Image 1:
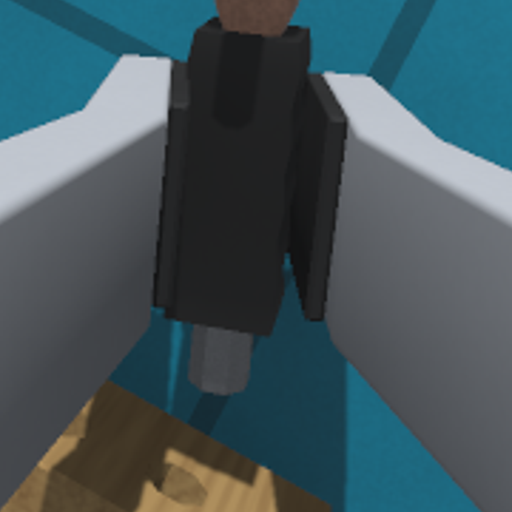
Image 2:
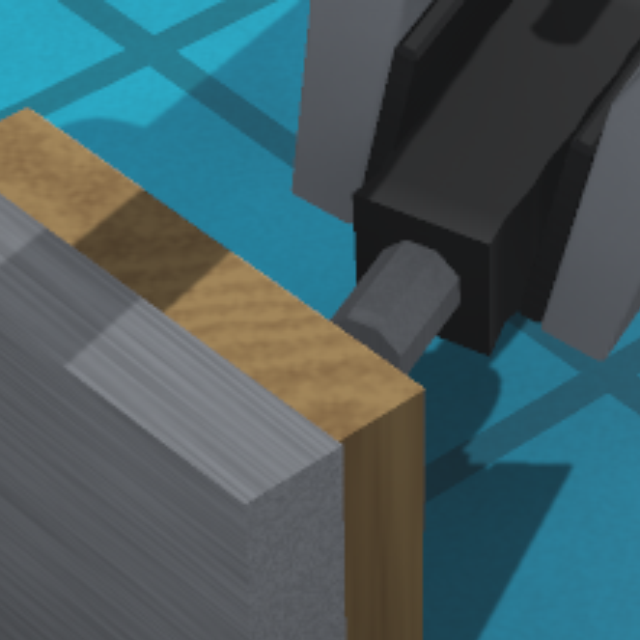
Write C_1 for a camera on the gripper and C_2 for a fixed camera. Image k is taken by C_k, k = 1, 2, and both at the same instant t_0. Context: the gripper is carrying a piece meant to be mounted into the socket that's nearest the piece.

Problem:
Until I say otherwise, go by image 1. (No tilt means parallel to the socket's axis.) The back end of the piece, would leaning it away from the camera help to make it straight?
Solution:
Yes

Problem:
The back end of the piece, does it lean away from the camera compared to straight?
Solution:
No

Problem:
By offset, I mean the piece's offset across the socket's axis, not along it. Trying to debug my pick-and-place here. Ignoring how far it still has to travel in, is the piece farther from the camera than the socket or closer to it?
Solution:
Farther

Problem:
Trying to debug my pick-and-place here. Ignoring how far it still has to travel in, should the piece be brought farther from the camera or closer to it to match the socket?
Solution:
Closer

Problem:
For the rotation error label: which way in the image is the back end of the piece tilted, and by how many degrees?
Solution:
Left, 18°
